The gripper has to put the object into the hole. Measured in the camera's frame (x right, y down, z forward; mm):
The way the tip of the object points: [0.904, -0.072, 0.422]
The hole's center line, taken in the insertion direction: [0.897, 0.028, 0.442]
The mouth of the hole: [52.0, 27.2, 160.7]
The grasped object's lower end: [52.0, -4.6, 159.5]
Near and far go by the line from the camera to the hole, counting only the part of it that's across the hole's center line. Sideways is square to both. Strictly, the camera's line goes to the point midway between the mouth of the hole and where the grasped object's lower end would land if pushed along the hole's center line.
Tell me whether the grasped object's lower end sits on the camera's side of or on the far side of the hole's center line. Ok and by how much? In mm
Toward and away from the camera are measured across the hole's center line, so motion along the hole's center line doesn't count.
camera's side, 3.1 mm
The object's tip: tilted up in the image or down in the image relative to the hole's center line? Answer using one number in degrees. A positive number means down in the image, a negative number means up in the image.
-6
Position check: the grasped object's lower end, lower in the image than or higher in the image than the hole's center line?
higher
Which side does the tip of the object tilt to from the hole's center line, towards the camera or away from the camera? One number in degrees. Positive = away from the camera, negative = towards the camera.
-2
